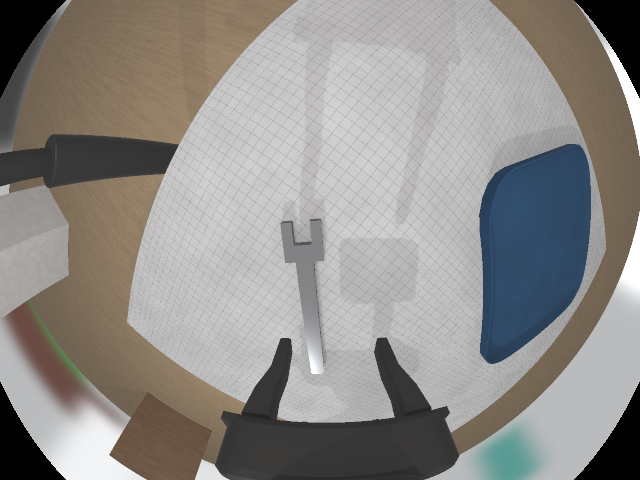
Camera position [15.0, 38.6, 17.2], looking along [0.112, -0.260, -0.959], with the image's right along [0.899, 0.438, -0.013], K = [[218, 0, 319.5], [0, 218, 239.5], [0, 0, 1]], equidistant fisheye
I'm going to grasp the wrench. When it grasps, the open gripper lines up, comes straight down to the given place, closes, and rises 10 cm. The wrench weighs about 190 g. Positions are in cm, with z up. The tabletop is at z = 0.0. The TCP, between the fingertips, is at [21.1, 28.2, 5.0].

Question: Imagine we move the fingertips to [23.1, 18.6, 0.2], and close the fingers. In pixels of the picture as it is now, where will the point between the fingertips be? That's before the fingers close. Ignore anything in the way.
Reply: [309, 374]

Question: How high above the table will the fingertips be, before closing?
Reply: 0.2 cm

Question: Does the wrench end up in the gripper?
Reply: No.

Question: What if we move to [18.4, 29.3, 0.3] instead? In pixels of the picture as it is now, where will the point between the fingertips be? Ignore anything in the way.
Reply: [310, 292]

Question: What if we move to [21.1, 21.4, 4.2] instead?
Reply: [300, 384]
